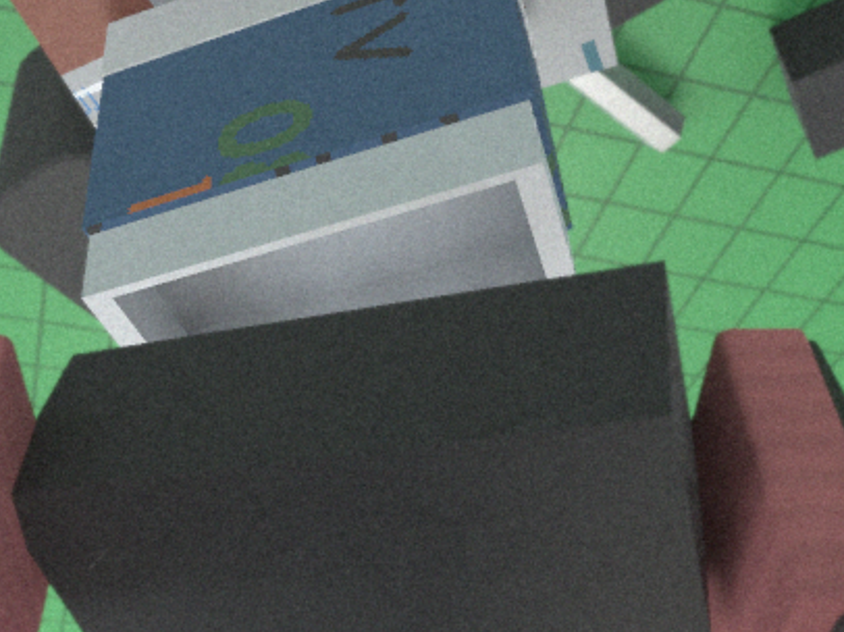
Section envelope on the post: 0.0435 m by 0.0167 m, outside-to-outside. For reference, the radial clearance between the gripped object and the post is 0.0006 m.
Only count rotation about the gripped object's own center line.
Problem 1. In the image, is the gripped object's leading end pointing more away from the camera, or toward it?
Away

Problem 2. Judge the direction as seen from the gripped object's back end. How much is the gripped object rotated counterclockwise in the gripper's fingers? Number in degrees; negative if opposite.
16.8

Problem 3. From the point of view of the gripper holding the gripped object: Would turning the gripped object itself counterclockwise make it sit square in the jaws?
No

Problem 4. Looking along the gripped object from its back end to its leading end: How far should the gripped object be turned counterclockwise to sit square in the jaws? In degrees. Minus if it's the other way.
-16.8
